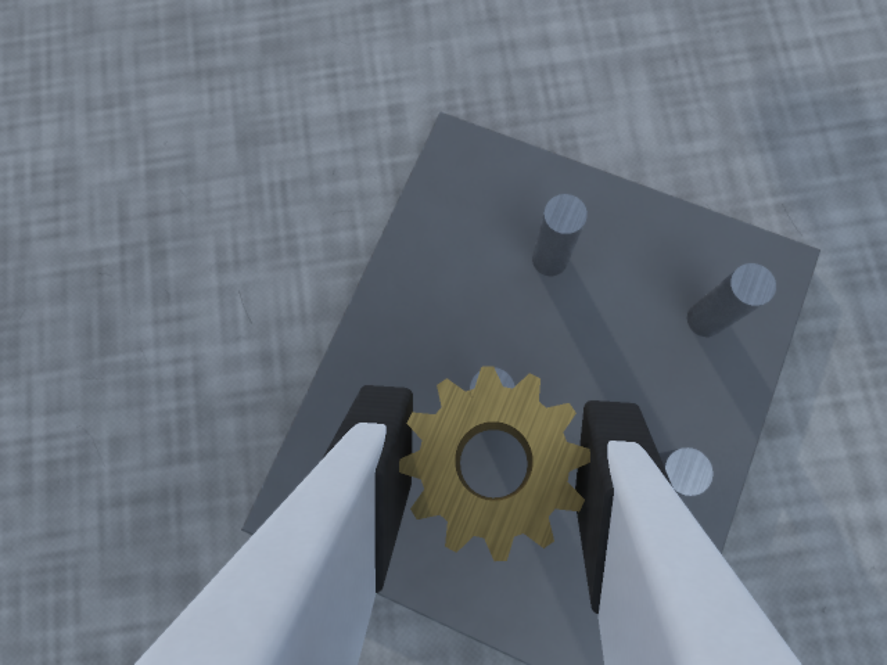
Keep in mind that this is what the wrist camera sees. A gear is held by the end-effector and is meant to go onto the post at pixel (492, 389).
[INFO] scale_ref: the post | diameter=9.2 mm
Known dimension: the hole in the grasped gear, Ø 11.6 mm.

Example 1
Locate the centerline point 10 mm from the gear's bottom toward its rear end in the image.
(493, 462)
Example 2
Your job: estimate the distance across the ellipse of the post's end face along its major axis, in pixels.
45 px
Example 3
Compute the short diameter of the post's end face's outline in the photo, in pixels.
44 px
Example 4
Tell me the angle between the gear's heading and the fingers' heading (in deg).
31°
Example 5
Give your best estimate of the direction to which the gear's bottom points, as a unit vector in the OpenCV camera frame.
[0.07, 0.21, 0.97]
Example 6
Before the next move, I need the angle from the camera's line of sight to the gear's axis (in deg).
1°
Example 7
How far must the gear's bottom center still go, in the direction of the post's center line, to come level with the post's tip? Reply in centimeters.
Unclear when looking along the axis: about 1.5 to 2.9 cm. A look from the side would help.
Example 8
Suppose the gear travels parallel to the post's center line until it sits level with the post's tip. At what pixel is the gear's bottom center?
(490, 466)
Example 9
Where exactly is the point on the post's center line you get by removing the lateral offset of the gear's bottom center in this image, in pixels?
(495, 375)
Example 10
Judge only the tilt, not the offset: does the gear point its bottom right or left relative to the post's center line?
Right
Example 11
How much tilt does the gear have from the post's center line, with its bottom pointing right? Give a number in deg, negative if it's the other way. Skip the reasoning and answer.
+2
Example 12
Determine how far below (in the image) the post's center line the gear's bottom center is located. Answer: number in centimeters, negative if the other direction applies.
+1.5
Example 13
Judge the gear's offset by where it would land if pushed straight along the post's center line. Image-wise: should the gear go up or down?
Up
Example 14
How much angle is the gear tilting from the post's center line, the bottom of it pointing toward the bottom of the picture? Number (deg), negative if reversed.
-1
